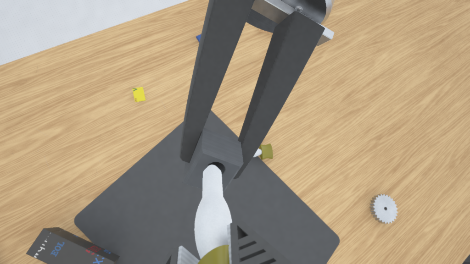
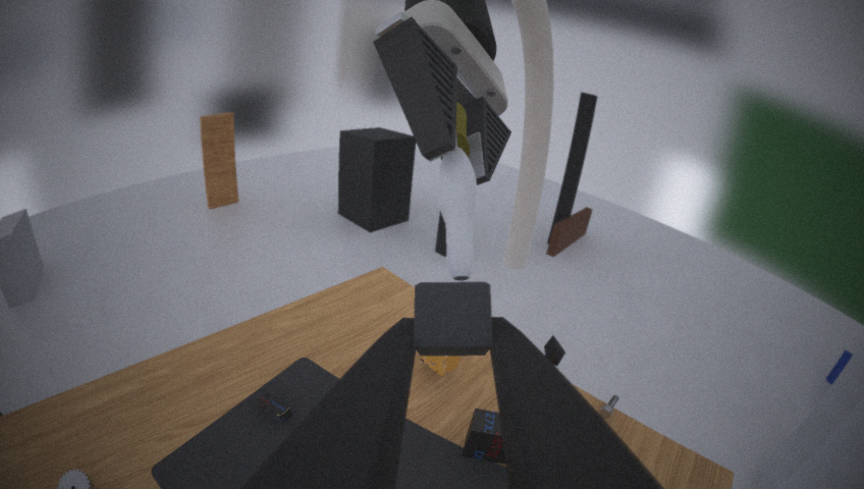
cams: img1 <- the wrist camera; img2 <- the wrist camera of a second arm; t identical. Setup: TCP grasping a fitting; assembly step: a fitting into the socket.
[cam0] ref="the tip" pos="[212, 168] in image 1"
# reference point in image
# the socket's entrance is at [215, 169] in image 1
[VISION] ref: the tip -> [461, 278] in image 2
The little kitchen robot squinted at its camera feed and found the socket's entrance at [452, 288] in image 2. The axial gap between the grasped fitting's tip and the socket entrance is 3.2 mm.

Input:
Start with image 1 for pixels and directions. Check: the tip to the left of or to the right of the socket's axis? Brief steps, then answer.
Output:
Tip at [212, 168], socket at [215, 169]
Gap along the axis ≈ 3.2 mm
Pushed straight in, it lands at [212, 165]
Its miss has a component of 3.7 px to the left
Scale that way ≈ 1.78 px/mm
Offset = 3.7 / 1.78 = 2.1 mm
So: Left
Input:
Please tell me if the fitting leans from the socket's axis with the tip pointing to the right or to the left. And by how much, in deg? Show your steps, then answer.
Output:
Tip at [212, 168]
50 mm back along its center line: [214, 249]
If it were straight, that would be at [210, 250]
The difference has a component of 3.4 px to the right
At about 2.49 px/mm, that's 3.4 / 2.49 = 1.4 mm
Its back end leans asin(1.4 / 50) = 2° that way, so its tip points to the left
So: Left, 2°
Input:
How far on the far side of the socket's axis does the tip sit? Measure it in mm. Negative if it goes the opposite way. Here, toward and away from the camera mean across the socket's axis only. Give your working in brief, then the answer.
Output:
Image 1: tip at [212, 168], socket at [215, 169]
Image 2: tip at [461, 278], socket at [452, 288]
Let g be the gap along the axis, d the offset away from image 1's camera, and s the offset to the right in image 1
s ≈ -2.1 mm
In image 1 it looks -0.4 mm out along the axis: 0.66 g + 0.75 d + 0.01 s = -0.4
In image 2 it looks 3.7 mm out along the axis: 0.96 g - 0.27 d + 0.12 s = 3.7
Solving: g = 3.2 mm, d = -3.3 mm
So: -3.3
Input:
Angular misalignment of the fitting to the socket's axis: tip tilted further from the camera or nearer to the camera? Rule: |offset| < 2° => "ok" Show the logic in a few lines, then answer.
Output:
Tip at [212, 168]
50 mm back along its center line: [214, 249]
If it were straight, that would be at [210, 250]
The difference has a component of 0.9 px nearer to the camera
At about 1.49 px/mm, that's 0.9 / 1.49 = 0.6 mm
Its back end leans asin(0.6 / 50) = 1° that way, so its tip points further from the camera
So: ok
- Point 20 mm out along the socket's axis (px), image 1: [215, 195]
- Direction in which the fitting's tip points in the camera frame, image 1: [-0.08, -0.55, 0.83]
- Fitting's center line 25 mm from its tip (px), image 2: [458, 217]
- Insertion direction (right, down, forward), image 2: [-0.01, 0.91, -0.41]
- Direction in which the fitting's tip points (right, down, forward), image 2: [0.01, 0.92, -0.39]
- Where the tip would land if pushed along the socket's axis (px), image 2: [461, 286]
